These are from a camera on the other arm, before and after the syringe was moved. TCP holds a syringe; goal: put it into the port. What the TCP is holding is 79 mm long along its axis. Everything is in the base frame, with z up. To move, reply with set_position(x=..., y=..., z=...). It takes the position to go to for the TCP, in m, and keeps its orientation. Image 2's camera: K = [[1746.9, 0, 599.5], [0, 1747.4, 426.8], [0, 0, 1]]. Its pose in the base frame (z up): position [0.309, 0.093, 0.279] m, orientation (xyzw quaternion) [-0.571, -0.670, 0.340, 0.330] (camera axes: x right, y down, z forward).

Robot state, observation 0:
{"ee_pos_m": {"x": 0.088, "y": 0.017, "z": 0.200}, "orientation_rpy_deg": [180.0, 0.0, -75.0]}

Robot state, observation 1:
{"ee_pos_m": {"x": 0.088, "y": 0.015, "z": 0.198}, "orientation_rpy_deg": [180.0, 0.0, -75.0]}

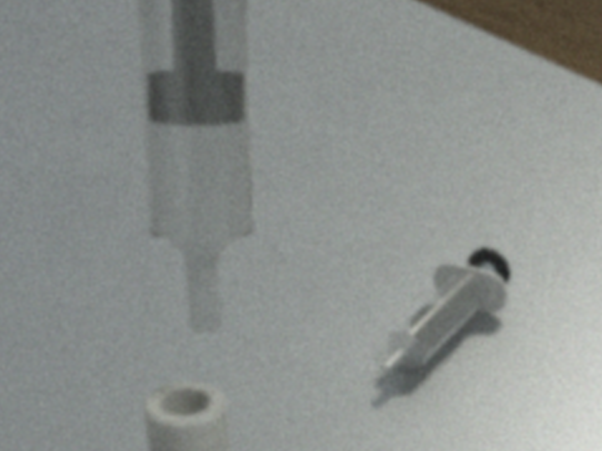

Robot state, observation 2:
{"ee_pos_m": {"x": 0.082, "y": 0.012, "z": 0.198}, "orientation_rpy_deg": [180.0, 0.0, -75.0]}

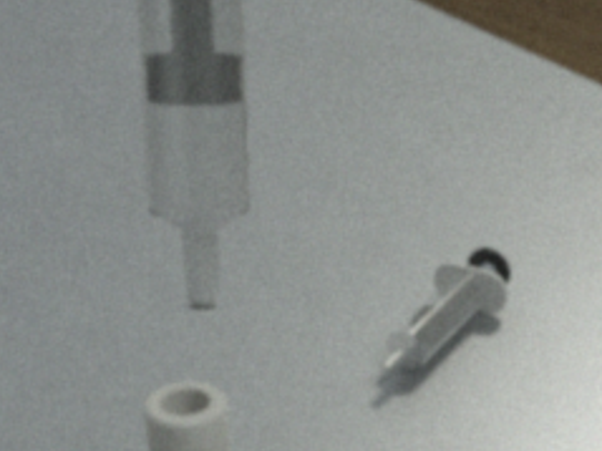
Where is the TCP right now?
{"x": 0.082, "y": 0.012, "z": 0.198}
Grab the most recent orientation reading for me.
[180.0, 0.0, -75.0]
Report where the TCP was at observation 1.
{"x": 0.088, "y": 0.015, "z": 0.198}
